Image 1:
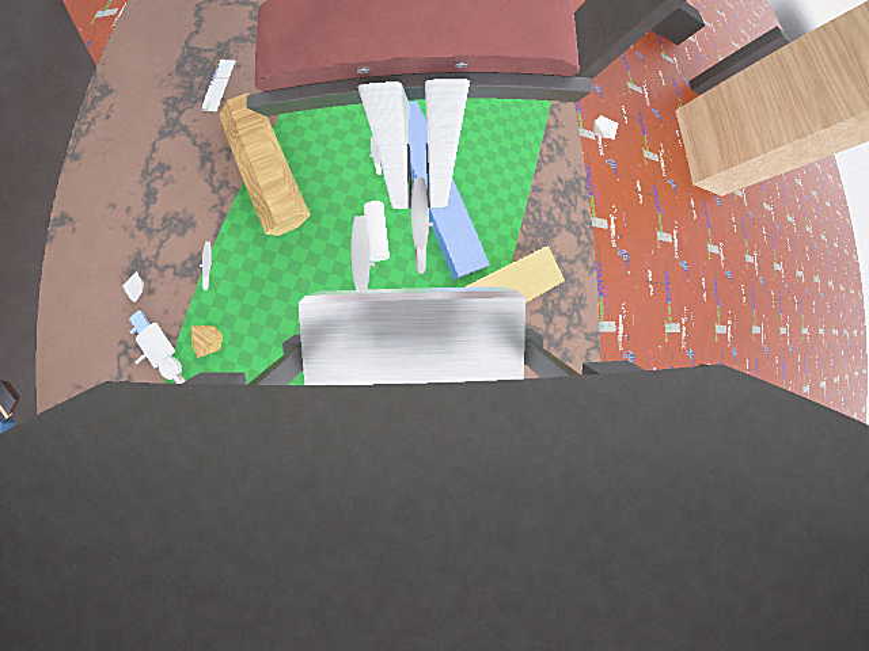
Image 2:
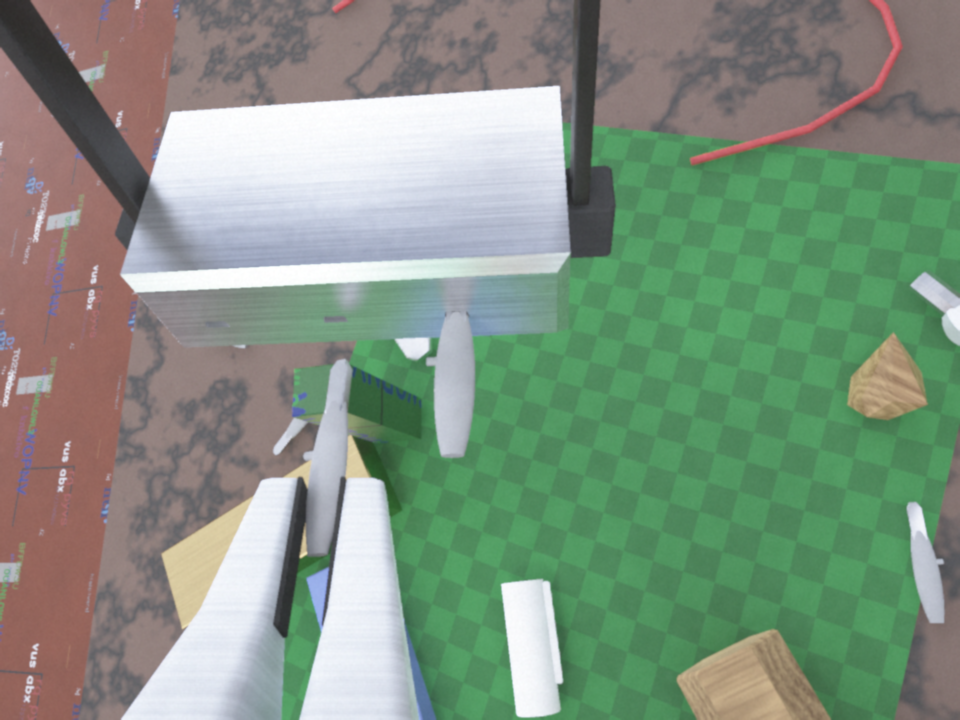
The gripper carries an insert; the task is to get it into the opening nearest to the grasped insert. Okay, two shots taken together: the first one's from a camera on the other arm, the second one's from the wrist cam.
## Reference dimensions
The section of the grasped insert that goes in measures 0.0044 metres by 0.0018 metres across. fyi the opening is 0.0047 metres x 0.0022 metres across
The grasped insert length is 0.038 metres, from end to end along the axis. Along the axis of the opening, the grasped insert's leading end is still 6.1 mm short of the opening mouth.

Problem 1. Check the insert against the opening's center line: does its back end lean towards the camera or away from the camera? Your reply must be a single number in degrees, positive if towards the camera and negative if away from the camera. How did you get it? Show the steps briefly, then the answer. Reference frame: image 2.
Tip at x=341, y=361
30 mm back along its center line: x=323, y=509
If it were straight, that would be at x=324, y=510
The difference has a component of 0.9 px towards the camera
At about 1.77 px/mm, that's 0.9 / 1.77 = 0.5 mm
Its back end leans asin(0.5 / 30) = 1° that way, so its tip points away from the camera
Final answer: 1
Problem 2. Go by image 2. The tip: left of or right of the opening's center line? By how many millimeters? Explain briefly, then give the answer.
Tip at x=341, y=361, opening at x=335, y=319
Gap along the axis ≈ 6.1 mm
Pushed straight in, it lands at x=345, y=334
Its miss has a component of 11.8 px right
Scale that way ≈ 5.19 px/mm
Offset = 11.8 / 5.19 = 2.3 mm
Final answer: right, 2.3 mm
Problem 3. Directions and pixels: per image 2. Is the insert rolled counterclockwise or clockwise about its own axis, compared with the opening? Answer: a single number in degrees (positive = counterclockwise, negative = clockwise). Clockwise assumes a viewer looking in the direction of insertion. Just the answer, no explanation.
17
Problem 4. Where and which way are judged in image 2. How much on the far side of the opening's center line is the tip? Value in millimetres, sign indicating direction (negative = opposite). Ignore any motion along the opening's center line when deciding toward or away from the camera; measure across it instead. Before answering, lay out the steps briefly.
Image 2: tip at x=341, y=361, opening at x=335, y=319
Image 1: tip at x=421, y=273, opening at x=423, y=289
Let g be the gap along the axis, d the offset away from image 2's camera, and s the offset to the right in image 2
s ≈ 2.3 mm
In image 2 it looks 7.9 mm out along the axis: 0.85 g + 0.53 d = 7.9
In image 1 it looks 6.5 mm out along the axis: 1.0 g + 0.07 d + 0.02 s = 6.5
Solving: g = 6.1 mm, d = 5.1 mm
Final answer: 5.1
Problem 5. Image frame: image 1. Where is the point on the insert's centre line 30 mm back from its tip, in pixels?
x=419, y=197
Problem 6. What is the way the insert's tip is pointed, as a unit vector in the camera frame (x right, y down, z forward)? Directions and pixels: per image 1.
[0.01, 0.98, 0.18]
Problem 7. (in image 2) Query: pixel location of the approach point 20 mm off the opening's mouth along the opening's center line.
x=323, y=413
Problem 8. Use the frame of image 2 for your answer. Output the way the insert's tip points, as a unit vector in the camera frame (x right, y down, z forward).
[0.01, -0.86, 0.51]
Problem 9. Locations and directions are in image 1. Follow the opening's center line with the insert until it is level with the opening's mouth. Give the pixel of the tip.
x=421, y=288
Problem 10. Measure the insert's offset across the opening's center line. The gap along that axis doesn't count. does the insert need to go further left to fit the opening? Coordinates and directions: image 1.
no
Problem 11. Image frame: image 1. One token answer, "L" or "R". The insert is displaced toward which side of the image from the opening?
L
